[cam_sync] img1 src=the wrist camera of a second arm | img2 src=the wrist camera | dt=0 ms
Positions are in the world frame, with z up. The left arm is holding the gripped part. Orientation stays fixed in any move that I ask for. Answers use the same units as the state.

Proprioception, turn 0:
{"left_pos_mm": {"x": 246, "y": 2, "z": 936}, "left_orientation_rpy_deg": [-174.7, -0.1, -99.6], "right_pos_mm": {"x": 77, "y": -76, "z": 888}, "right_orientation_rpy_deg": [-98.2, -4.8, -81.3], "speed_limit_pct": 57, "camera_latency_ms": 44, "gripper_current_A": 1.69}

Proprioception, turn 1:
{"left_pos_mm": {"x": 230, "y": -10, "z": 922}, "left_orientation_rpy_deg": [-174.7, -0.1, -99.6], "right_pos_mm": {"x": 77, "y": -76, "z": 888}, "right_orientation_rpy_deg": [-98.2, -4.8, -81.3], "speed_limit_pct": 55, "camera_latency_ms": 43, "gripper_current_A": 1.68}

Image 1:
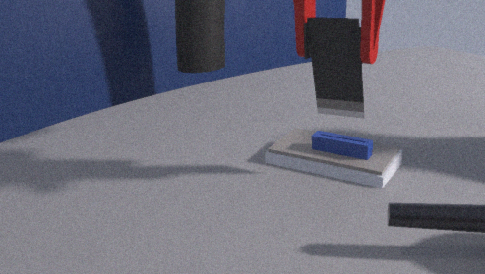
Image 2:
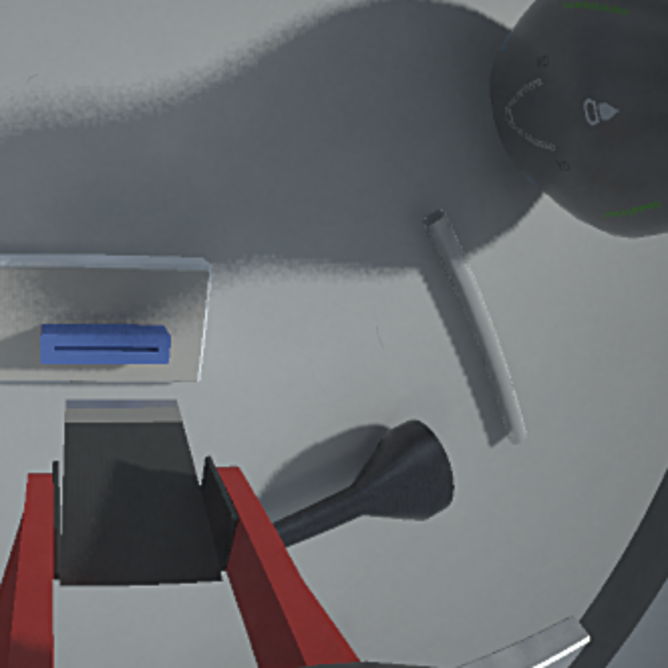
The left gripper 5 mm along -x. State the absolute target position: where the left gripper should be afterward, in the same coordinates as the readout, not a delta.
{"x": 225, "y": -10, "z": 922}
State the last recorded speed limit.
55%
